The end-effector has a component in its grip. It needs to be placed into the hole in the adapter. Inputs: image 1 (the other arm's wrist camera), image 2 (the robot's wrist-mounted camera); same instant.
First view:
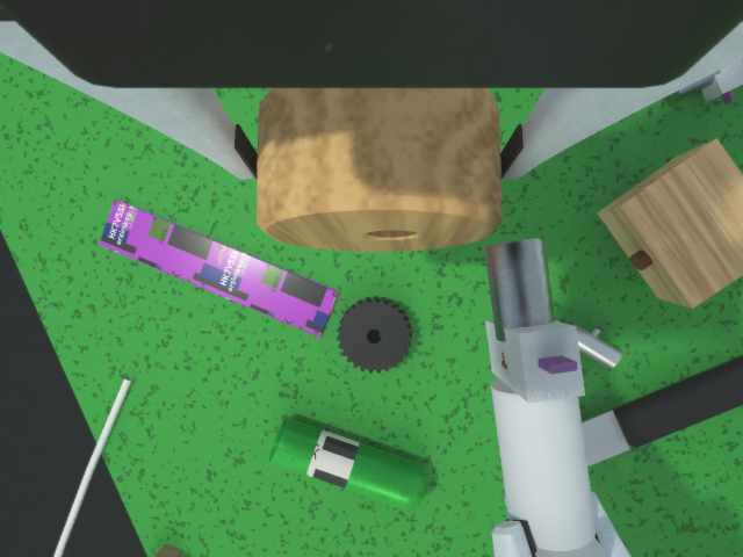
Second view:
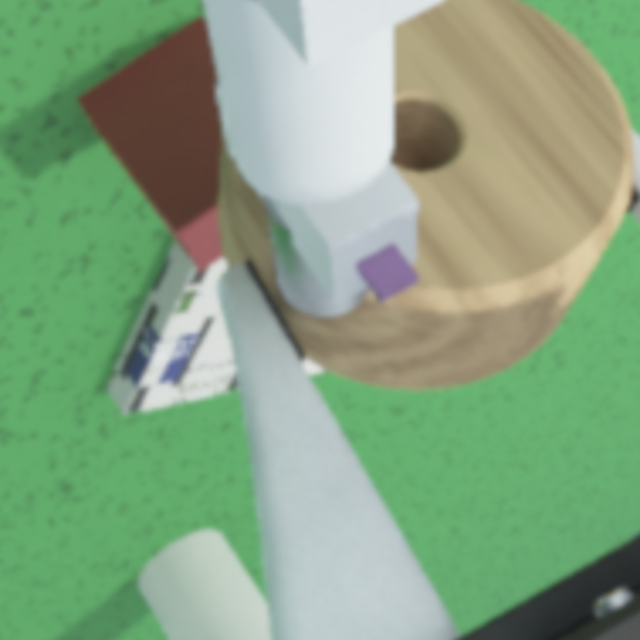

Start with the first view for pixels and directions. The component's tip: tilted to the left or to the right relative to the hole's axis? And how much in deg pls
left, 7°
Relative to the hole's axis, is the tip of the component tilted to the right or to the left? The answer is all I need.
left
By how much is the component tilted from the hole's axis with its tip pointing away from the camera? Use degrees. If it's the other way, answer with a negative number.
-5
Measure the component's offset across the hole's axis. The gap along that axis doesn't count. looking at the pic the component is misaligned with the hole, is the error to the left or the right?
to the right
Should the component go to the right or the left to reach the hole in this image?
The left
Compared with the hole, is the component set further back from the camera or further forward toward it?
Further forward
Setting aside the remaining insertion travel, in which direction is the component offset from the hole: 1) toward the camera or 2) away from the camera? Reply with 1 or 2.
1
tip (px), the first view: (513, 242)
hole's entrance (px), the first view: (391, 235)
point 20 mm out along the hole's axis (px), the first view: (392, 312)
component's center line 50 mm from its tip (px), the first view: (543, 468)
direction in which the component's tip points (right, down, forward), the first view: [-0.13, -0.99, 0.00]
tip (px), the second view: (326, 276)
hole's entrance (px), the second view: (417, 131)
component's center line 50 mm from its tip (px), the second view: (301, 23)
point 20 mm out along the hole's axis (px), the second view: (441, 43)
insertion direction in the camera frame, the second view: [-0.07, 0.49, 0.87]
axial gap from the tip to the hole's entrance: 4.8 mm
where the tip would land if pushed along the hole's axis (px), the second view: (322, 293)
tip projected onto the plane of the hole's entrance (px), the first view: (512, 220)
